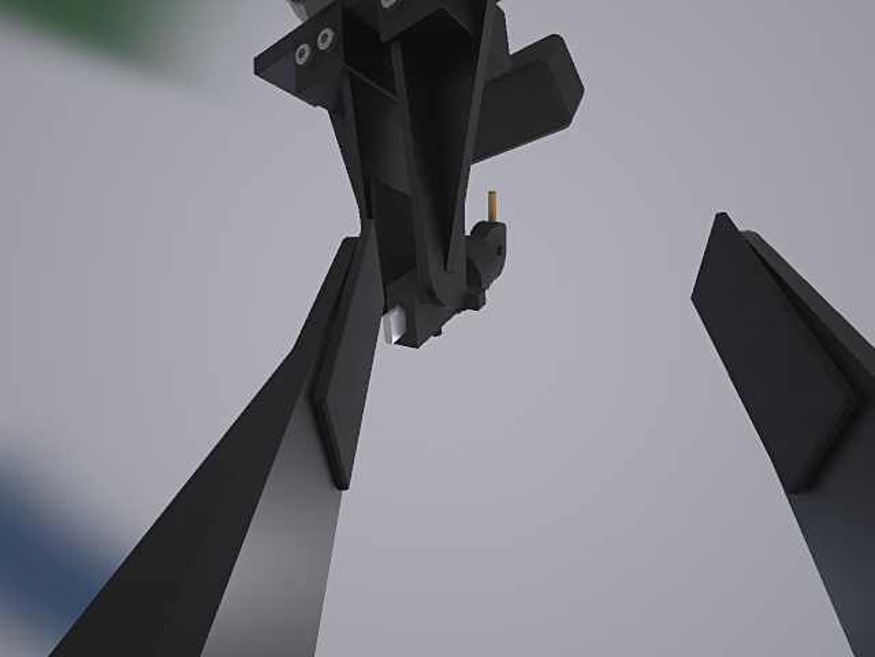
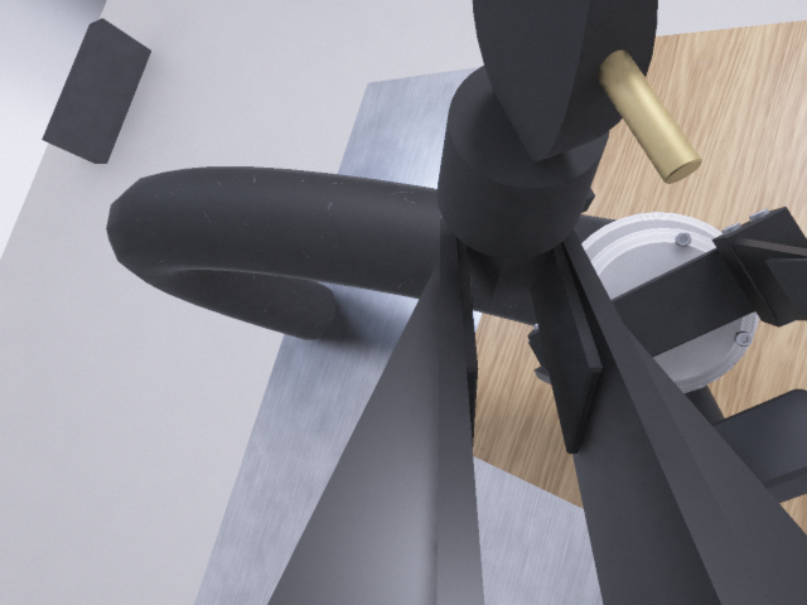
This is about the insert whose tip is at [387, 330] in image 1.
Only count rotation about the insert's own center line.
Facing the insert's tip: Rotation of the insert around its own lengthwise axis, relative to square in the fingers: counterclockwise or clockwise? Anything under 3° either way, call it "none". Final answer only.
clockwise
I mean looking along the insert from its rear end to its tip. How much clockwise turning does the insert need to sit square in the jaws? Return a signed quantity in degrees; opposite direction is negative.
22
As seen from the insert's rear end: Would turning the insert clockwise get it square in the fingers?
yes
